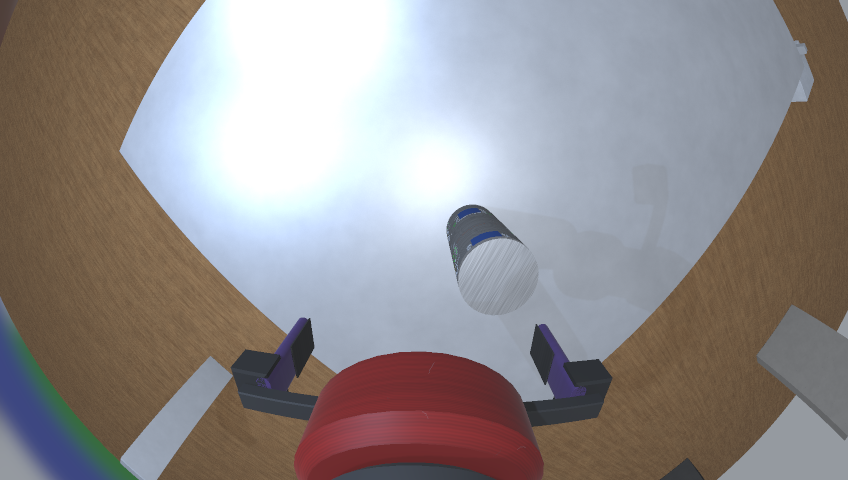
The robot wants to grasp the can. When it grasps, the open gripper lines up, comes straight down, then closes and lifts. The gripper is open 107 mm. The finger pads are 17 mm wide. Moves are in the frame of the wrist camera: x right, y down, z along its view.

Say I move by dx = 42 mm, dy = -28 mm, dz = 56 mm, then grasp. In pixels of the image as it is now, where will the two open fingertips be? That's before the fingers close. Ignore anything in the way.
[404, 266] and [564, 269]

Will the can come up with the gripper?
Yes.
